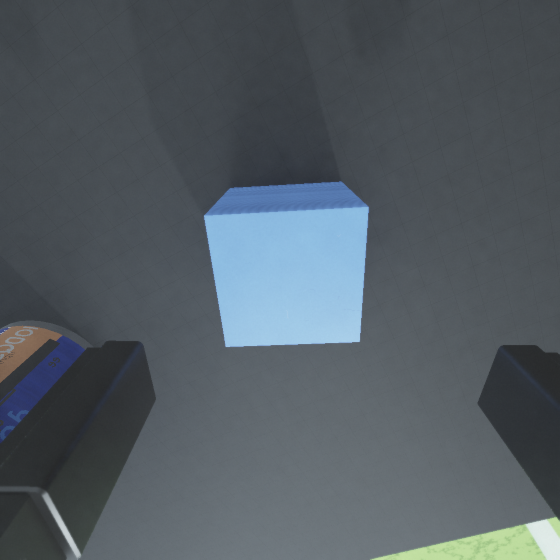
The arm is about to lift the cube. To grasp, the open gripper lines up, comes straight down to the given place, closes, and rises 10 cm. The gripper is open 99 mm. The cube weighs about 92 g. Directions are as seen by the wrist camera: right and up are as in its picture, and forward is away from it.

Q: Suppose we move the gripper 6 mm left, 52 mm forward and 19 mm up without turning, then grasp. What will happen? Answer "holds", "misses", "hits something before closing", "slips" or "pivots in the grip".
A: holds
